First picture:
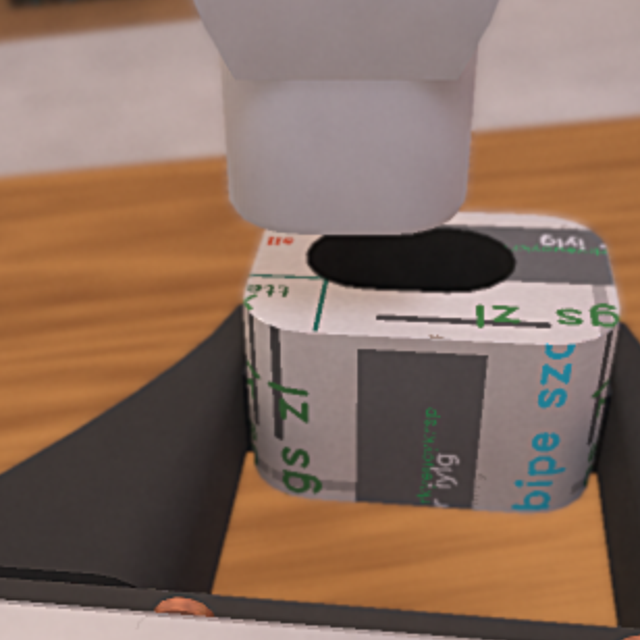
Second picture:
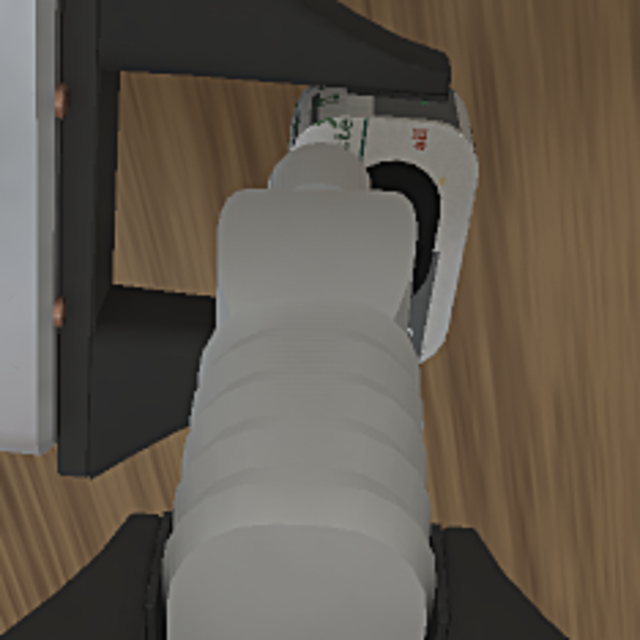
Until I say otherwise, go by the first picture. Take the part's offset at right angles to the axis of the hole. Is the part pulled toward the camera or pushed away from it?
pulled
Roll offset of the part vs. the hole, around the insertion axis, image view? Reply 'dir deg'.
ccw 4
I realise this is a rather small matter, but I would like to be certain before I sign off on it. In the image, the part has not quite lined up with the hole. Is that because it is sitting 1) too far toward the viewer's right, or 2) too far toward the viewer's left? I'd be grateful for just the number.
2
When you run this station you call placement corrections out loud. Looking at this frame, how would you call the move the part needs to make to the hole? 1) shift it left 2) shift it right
2
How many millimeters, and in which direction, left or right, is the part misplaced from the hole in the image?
6.6 mm, left
